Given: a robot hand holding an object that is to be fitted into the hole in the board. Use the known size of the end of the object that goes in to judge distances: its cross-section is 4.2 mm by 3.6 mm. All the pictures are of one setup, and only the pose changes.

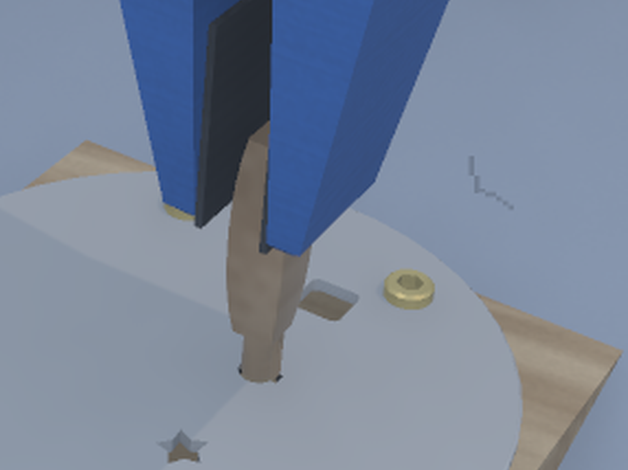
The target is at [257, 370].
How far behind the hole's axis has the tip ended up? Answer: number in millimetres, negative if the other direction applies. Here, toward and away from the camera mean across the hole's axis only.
0
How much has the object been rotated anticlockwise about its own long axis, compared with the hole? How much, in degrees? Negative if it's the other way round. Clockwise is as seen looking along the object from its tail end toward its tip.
0
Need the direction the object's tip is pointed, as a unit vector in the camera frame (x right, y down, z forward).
[-0.09, 0.82, 0.57]

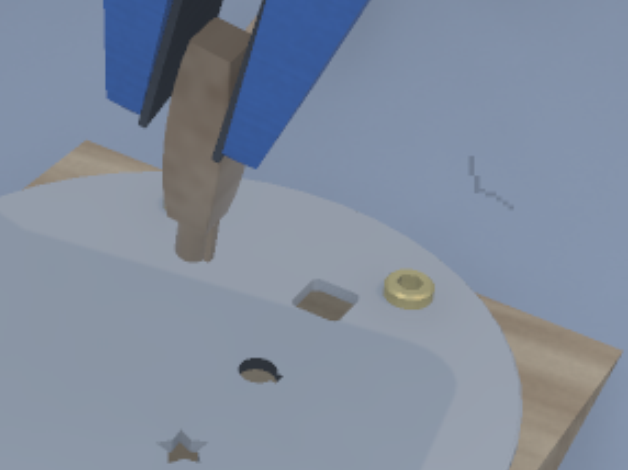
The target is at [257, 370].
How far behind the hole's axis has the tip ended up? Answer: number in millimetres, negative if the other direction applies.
4
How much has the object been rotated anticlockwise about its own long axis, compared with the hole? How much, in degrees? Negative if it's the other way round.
-1
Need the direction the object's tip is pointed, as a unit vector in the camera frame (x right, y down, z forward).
[-0.14, 0.69, 0.71]

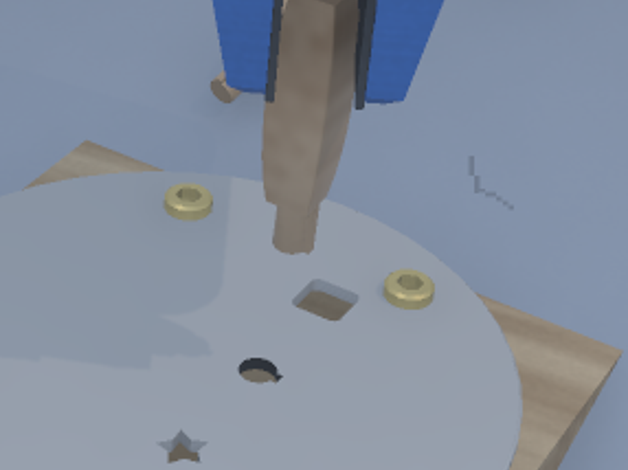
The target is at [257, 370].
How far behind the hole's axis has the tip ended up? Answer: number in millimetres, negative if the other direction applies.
0
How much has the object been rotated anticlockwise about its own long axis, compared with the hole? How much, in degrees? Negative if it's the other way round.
1
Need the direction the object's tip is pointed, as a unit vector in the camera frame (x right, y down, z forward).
[-0.11, 0.82, 0.56]

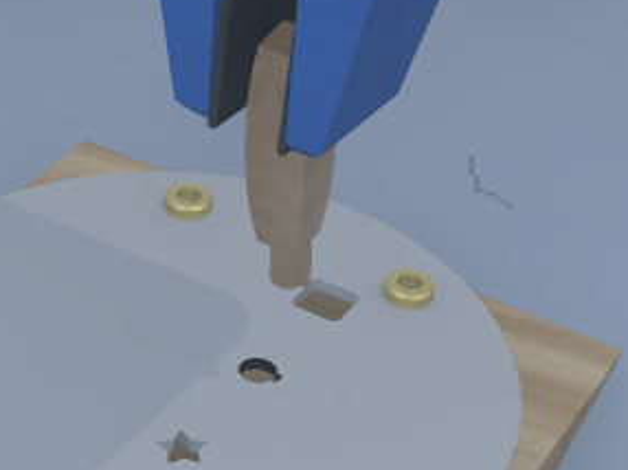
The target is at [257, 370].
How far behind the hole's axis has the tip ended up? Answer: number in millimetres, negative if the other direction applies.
-3
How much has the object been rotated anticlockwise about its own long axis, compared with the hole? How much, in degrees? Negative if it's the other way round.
-1
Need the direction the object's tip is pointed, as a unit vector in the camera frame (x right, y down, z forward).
[-0.02, 0.76, 0.65]

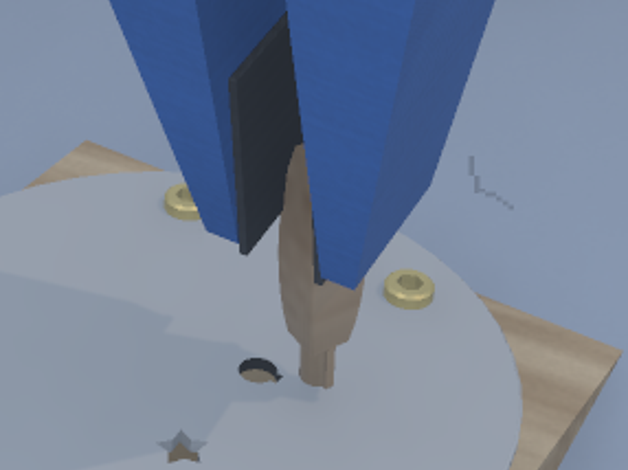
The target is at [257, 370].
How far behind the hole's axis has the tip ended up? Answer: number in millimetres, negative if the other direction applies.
-2
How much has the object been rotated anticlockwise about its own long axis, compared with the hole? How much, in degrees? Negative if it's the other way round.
-27
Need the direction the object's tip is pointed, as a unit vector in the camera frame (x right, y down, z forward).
[-0.03, 0.77, 0.63]

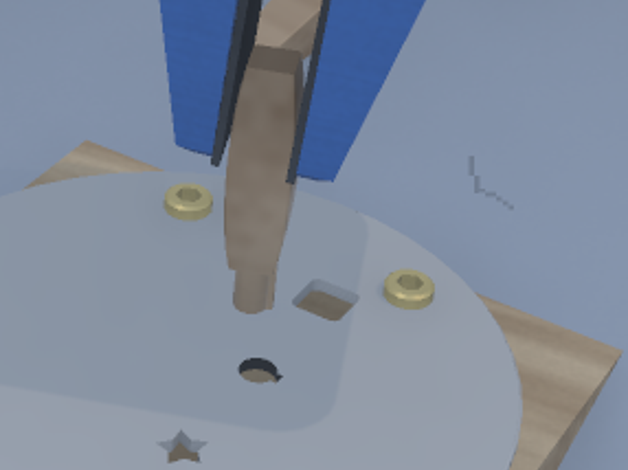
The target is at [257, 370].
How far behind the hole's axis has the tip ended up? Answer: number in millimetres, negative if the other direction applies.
1
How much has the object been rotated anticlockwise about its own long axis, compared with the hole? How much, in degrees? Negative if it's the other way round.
20
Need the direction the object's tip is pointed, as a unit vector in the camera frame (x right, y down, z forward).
[-0.09, 0.83, 0.56]

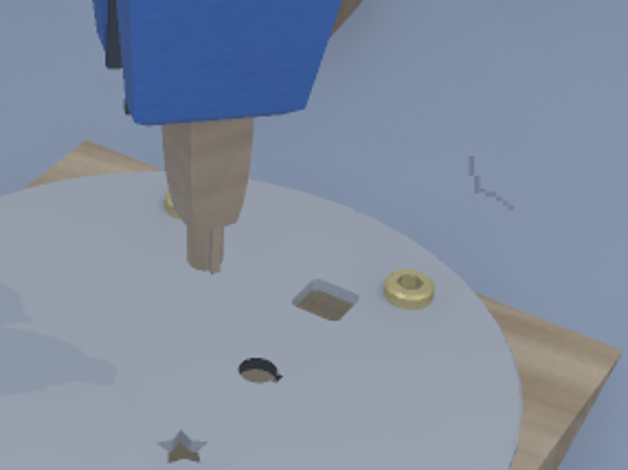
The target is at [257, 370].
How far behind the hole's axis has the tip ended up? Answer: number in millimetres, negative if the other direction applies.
-5
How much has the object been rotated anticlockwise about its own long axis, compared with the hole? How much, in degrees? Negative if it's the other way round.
-31
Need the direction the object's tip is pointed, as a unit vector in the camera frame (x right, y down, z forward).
[-0.04, 0.76, 0.65]

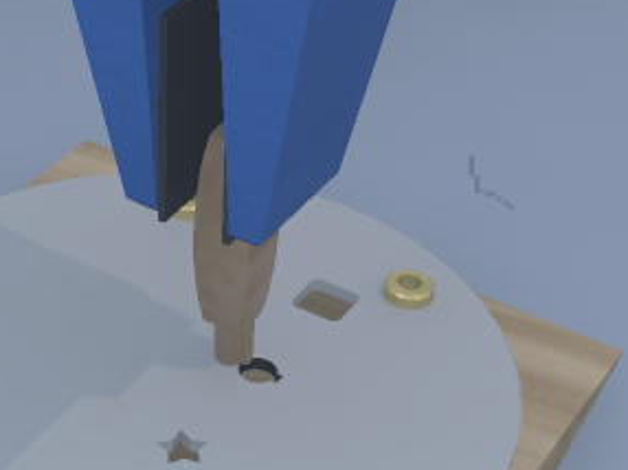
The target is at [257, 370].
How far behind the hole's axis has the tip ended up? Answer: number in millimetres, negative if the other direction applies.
2
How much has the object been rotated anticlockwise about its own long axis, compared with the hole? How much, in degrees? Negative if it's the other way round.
0
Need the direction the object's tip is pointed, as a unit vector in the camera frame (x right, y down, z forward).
[-0.06, 0.79, 0.62]
